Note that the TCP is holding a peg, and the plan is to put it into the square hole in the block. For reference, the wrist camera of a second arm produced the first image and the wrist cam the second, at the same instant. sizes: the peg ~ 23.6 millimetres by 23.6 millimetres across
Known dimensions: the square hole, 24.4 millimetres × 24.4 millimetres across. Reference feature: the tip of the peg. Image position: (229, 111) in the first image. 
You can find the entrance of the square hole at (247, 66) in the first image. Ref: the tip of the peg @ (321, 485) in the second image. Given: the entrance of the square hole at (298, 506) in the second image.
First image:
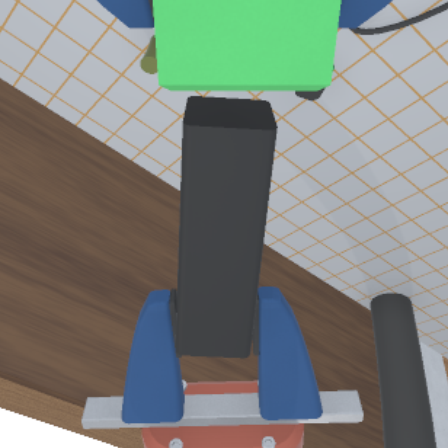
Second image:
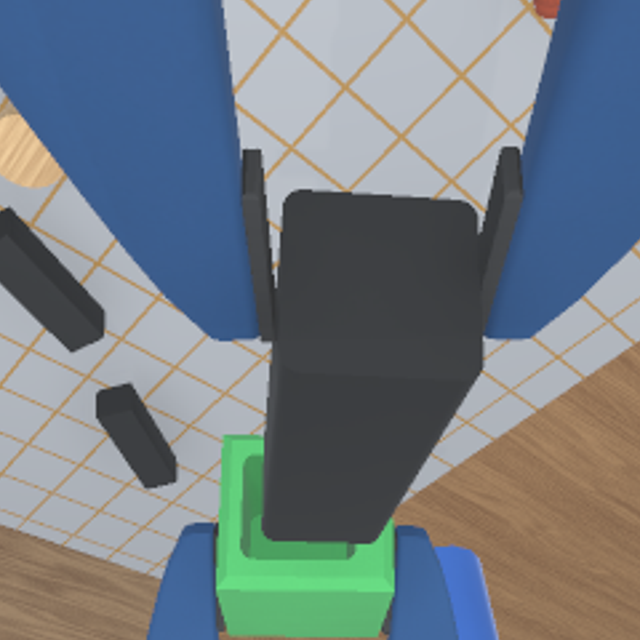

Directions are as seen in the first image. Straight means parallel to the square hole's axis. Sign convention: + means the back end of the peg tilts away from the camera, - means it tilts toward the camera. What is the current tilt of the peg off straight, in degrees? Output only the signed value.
-6
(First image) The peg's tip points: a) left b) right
b
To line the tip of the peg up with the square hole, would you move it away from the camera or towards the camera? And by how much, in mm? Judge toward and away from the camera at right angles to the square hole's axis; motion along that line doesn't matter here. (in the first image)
away, 0.9 mm
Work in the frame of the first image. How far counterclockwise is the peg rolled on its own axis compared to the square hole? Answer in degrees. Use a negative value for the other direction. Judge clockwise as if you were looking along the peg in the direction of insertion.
0
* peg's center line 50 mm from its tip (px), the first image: (218, 264)
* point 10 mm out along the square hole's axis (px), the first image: (246, 102)
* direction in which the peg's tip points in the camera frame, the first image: [0.06, -0.91, -0.40]
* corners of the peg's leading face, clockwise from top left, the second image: (264, 428), (379, 433), (379, 544), (261, 540)
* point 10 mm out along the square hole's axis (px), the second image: (299, 487)
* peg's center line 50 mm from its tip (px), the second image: (353, 378)
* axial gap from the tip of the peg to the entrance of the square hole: 12.4 mm
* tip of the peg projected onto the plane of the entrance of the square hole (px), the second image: (319, 509)
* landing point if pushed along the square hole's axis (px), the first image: (229, 67)
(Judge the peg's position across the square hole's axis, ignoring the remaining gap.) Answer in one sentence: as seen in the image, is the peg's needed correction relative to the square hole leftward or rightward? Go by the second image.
Its needed correction is leftward.
